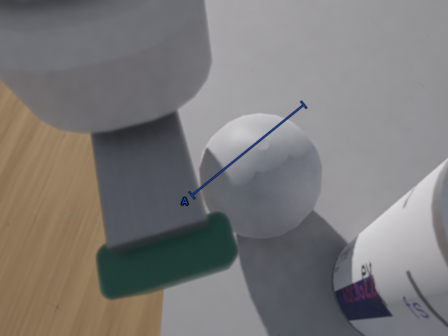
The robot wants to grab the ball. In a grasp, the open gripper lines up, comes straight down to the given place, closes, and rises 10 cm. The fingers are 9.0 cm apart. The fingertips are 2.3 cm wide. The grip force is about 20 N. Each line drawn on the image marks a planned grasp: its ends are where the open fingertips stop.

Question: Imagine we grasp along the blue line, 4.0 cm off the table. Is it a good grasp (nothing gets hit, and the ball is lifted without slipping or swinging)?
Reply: Yes.
